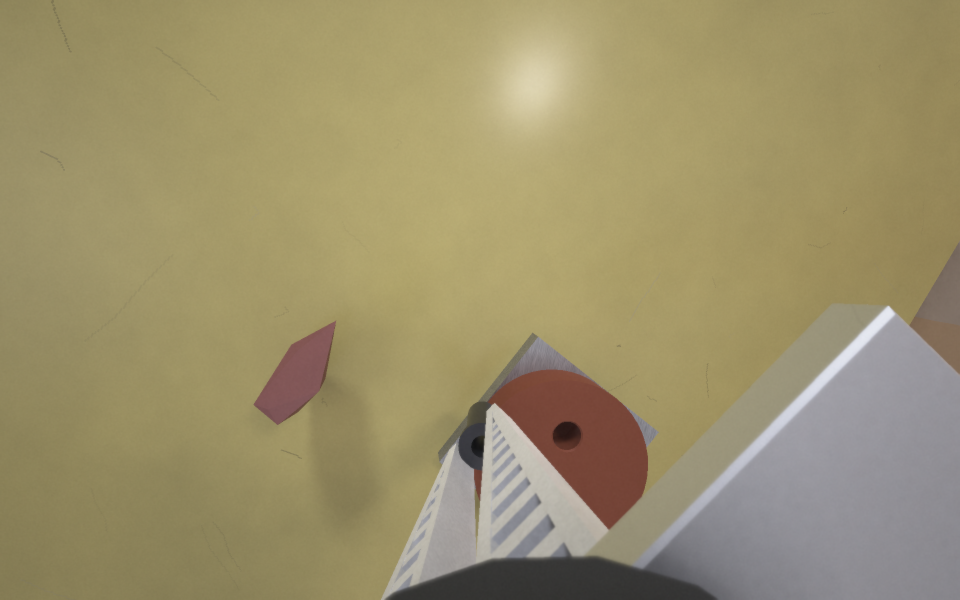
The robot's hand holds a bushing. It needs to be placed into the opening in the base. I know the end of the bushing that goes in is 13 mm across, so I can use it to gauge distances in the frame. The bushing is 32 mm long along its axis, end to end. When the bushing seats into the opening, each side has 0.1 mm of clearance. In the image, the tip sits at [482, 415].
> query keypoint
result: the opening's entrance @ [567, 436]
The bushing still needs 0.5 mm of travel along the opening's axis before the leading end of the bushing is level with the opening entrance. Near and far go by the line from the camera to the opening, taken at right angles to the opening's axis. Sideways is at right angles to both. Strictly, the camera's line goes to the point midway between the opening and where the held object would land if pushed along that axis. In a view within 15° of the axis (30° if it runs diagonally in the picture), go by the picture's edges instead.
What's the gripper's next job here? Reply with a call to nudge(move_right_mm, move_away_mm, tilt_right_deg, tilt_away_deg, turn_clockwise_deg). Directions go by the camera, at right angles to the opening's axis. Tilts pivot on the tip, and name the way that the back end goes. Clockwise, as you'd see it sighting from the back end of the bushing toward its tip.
nudge(31.5, 25.5, 3, 1, 0)
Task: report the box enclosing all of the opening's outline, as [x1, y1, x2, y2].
[553, 422, 581, 450]
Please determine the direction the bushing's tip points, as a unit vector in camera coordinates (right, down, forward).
[0.00, -0.03, 1.00]
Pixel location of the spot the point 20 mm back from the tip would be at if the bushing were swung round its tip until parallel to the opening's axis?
[484, 433]
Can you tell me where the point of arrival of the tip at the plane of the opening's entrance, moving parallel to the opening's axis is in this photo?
[482, 415]
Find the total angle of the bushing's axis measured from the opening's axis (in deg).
2.9
